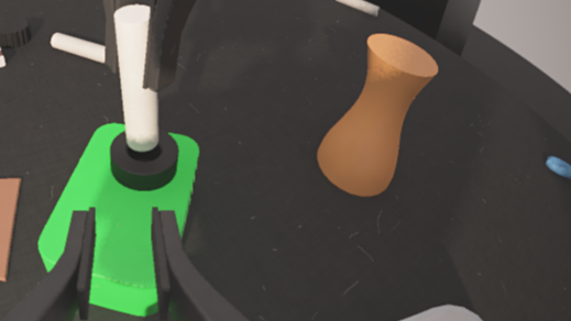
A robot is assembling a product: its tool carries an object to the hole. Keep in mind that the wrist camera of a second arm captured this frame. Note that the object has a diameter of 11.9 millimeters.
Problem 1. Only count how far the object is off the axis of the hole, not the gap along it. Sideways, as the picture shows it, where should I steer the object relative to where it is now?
Further right
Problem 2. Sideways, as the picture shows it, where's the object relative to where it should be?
Too far left
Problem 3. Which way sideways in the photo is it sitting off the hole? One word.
left
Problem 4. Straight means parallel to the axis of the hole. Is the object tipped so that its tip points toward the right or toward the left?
Its tip points toward the right.
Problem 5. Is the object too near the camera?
Yes
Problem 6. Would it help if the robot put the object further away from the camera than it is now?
Yes
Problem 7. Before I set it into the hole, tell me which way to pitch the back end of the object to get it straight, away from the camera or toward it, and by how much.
Away from the camera by 3.0°
